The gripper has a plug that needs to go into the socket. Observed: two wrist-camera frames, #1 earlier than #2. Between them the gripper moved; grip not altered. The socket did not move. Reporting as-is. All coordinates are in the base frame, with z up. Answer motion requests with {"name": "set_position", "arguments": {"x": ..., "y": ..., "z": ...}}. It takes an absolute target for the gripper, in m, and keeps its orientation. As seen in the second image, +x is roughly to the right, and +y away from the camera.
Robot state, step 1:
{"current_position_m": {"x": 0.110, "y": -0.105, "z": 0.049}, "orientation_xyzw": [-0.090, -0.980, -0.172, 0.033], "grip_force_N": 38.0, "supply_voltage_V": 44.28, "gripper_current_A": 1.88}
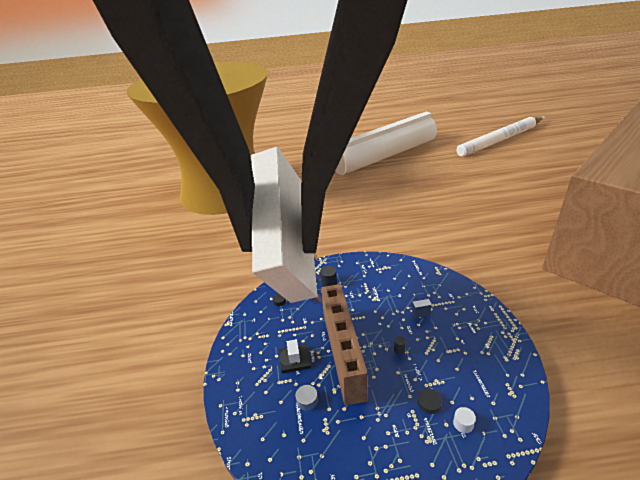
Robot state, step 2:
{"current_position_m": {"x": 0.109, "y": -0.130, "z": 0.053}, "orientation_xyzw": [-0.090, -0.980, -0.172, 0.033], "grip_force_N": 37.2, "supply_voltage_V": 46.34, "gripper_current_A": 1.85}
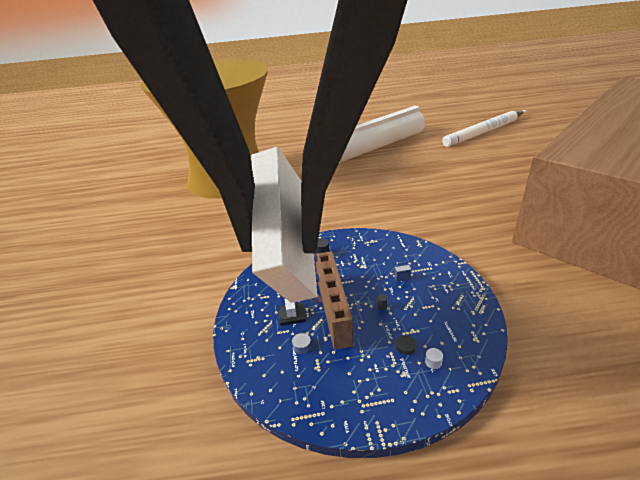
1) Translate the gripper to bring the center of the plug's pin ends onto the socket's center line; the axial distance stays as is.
{"name": "set_position", "arguments": {"x": 0.115, "y": -0.130, "z": 0.053}}
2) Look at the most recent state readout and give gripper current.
1.85 A
